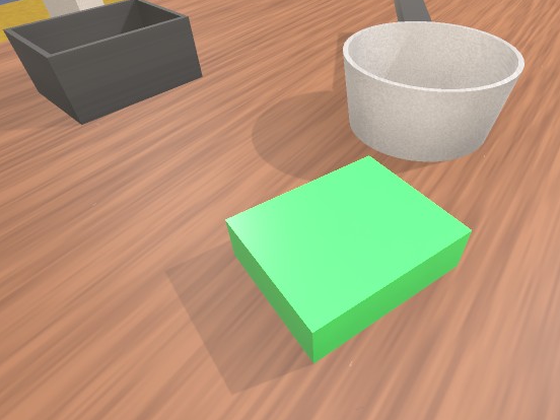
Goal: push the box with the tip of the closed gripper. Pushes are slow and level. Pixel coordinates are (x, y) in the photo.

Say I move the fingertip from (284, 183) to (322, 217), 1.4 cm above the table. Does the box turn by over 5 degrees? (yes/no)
no
